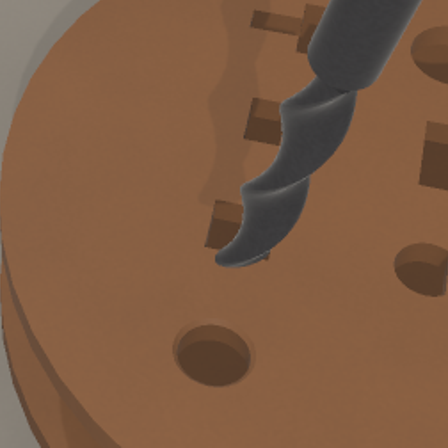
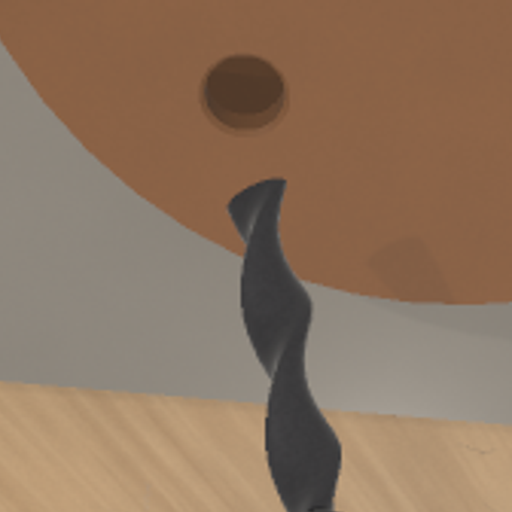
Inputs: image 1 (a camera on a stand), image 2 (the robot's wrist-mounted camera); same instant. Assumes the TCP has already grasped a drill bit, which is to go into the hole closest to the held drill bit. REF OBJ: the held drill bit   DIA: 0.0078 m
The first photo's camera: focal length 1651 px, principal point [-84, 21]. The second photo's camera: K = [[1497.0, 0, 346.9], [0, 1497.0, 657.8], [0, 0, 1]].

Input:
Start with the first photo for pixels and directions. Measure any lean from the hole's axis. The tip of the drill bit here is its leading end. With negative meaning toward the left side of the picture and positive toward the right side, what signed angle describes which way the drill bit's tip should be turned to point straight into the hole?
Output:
+9°
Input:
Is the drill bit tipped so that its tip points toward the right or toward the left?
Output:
Its tip points toward the left.
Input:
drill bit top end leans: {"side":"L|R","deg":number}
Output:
{"side":"R","deg":9}
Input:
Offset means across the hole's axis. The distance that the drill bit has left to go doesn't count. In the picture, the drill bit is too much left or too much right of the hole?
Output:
Too much right
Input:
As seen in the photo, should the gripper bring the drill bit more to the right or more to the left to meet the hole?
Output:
It should bring it more to the left.
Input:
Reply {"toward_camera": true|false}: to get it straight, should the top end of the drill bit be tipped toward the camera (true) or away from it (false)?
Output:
{"toward_camera": false}
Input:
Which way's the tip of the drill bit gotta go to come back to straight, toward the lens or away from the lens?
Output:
Toward
